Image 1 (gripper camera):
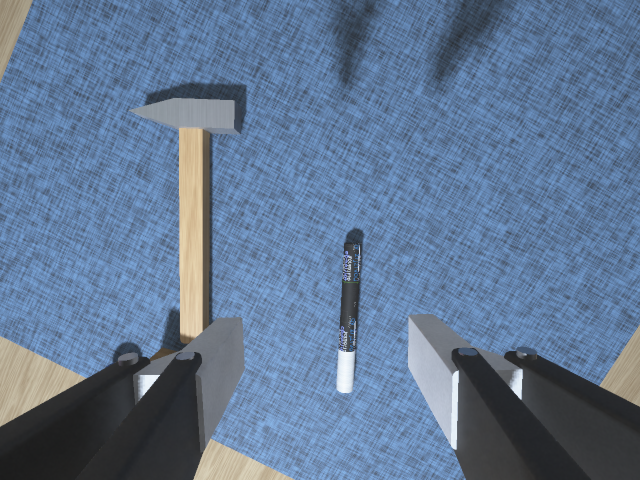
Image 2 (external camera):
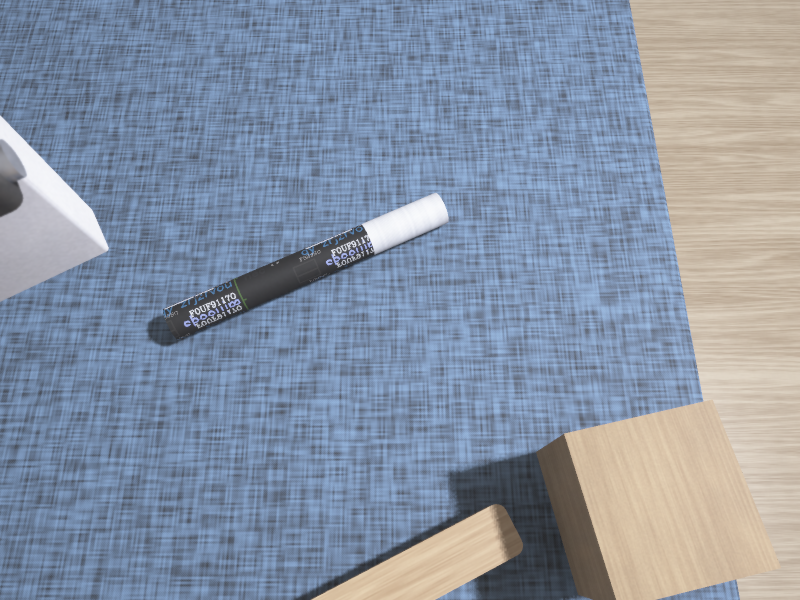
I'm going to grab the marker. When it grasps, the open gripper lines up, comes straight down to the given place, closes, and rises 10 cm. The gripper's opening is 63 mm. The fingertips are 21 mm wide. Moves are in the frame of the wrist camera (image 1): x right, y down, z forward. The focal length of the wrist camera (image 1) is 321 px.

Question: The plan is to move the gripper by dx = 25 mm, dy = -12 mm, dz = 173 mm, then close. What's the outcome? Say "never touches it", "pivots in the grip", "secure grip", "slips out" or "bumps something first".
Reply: secure grip

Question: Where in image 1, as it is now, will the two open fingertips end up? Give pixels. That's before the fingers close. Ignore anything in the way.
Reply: [315, 270] and [384, 269]
